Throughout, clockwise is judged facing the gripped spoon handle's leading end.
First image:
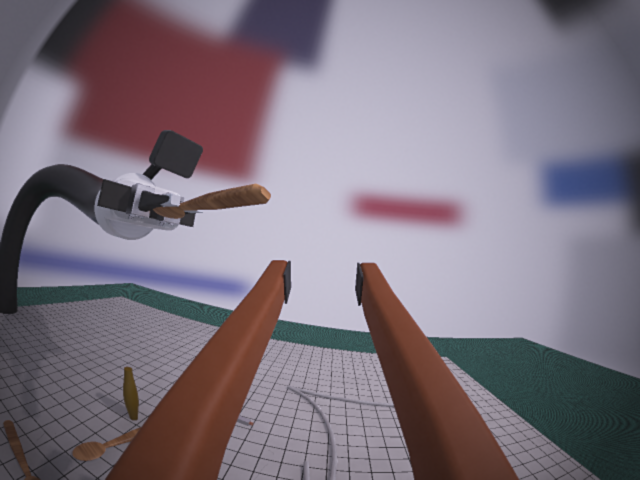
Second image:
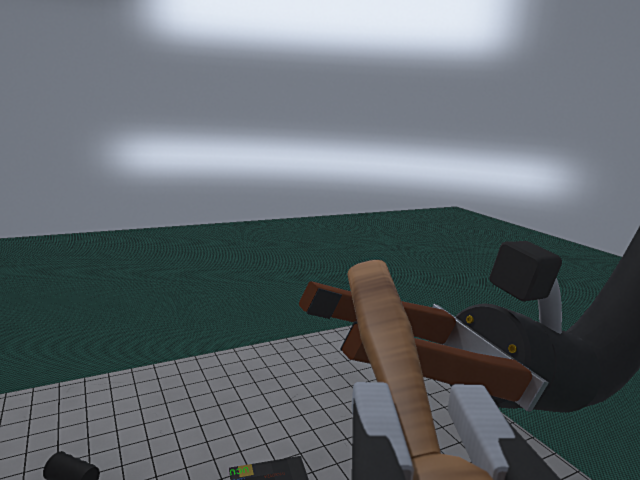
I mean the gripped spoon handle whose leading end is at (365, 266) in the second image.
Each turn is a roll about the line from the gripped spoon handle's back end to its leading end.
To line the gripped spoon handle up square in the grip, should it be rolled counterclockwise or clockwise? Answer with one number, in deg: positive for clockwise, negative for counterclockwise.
-18
